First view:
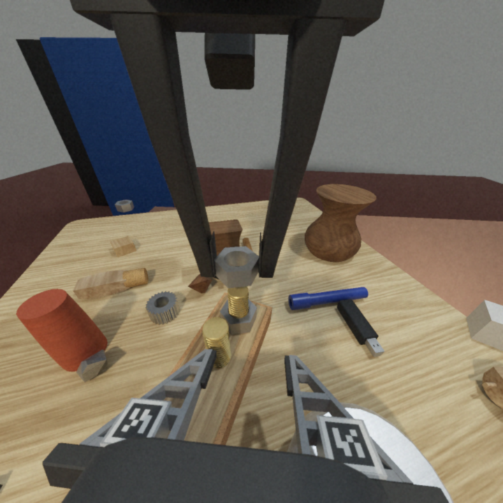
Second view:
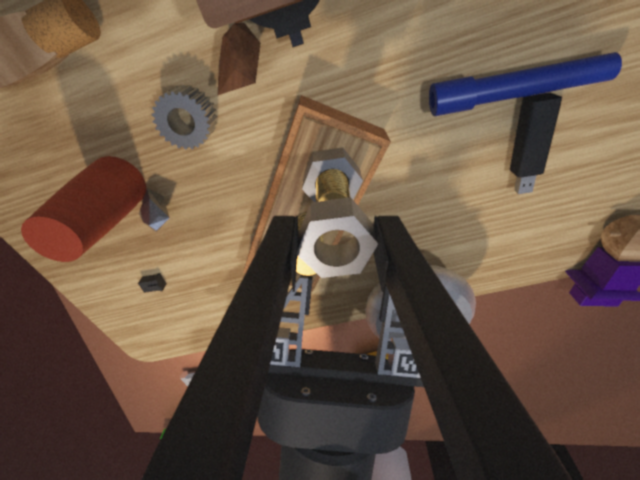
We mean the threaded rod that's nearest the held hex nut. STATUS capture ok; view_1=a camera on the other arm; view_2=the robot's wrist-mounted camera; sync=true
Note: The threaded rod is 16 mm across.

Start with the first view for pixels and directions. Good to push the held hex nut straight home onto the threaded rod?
Yes. It's lined up and straight, so slide it straight on.
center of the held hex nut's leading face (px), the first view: [237, 273]
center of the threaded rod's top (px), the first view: [238, 289]
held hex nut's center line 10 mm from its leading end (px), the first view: [237, 262]
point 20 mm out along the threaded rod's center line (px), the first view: [237, 268]
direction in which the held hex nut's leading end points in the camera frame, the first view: [-0.02, 0.81, 0.58]
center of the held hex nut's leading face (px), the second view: [335, 227]
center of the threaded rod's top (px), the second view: [333, 208]
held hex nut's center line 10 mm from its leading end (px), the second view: [336, 243]
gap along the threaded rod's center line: 15.5 mm
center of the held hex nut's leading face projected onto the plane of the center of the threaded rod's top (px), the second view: [333, 208]
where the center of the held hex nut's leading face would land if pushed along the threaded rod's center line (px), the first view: [238, 289]
